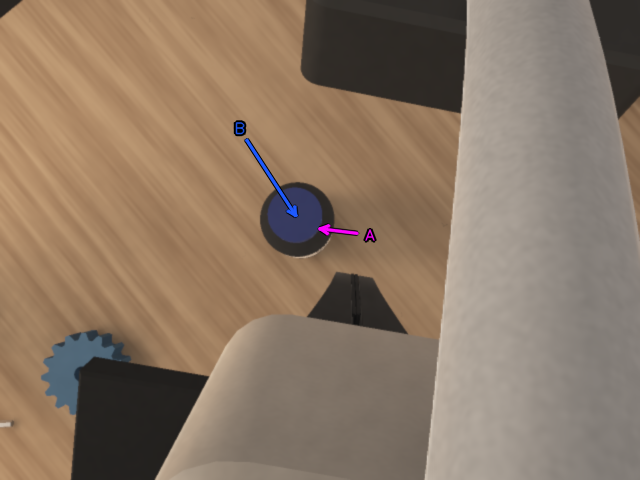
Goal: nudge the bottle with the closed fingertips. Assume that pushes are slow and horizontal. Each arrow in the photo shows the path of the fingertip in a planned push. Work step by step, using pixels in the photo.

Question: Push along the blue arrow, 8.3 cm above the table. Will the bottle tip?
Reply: Center of mass: (298, 222)
Path: (246, 140) to (295, 215)
The push is 8.3 cm up, and the edge of the base is 2.1 cm past the center of mass.
Tipping takes table friction over about 0.3, and most tables have more.
Answer: Yes
